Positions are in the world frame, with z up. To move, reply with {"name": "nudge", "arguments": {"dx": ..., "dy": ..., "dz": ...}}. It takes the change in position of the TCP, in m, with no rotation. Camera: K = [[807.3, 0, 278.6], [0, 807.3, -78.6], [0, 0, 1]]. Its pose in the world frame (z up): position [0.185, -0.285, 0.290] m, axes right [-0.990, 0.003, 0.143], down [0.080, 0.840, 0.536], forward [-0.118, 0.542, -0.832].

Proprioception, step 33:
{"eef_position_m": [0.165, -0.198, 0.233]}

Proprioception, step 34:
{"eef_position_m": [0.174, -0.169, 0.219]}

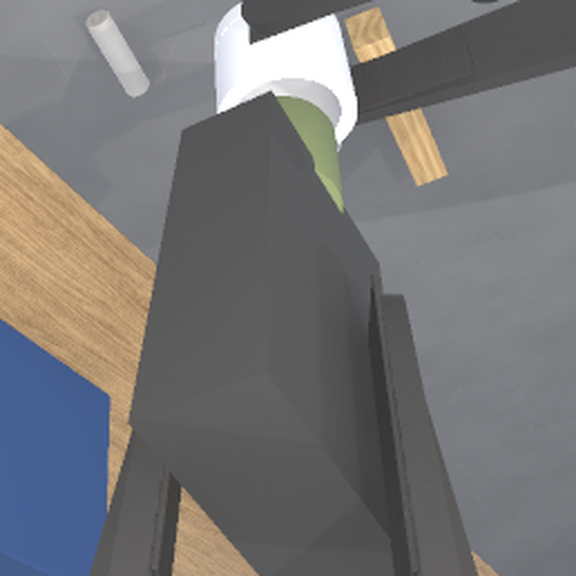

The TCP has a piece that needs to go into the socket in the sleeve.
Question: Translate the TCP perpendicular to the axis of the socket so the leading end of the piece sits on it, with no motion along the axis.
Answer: {"name": "nudge", "arguments": {"dx": -0.002, "dy": 0.004, "dz": 0.000}}
